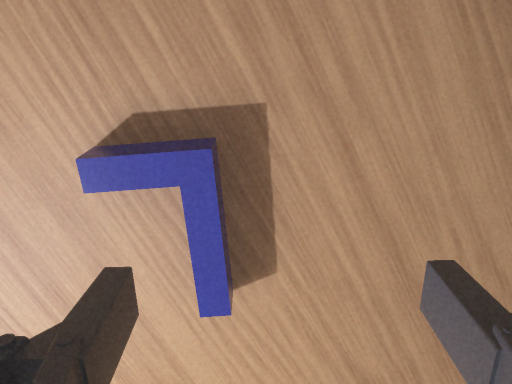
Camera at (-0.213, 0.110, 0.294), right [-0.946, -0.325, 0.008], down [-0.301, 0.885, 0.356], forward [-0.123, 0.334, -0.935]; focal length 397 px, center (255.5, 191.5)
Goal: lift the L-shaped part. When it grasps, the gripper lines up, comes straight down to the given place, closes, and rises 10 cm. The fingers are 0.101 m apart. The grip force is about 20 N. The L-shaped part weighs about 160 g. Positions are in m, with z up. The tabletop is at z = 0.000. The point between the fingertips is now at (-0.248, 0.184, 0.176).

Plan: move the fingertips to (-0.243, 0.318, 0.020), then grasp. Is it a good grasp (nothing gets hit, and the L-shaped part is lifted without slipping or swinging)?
Yes
